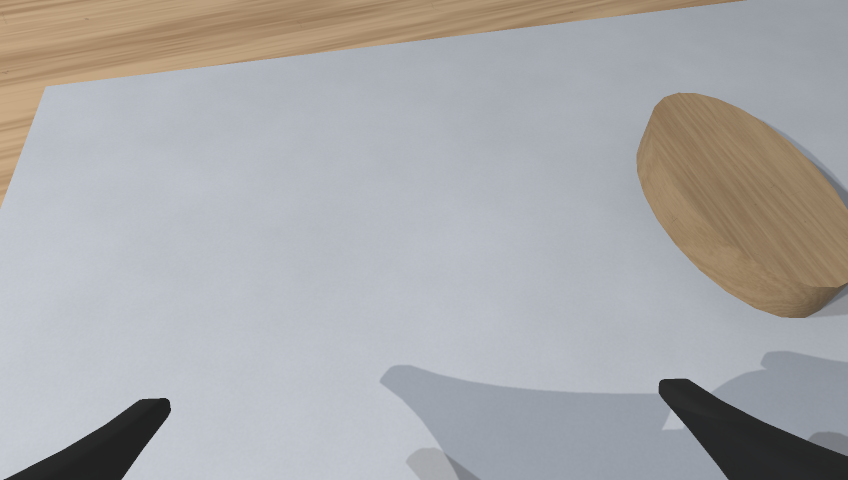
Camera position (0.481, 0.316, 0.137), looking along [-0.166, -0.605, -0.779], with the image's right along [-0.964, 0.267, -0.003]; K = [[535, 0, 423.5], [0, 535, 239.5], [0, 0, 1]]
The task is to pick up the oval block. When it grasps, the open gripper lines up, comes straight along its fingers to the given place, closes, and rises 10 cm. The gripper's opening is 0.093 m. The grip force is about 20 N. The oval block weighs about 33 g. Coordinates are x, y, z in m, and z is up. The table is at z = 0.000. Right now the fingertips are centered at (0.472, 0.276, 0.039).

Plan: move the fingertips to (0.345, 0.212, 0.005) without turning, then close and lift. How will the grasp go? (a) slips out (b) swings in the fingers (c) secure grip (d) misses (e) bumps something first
c
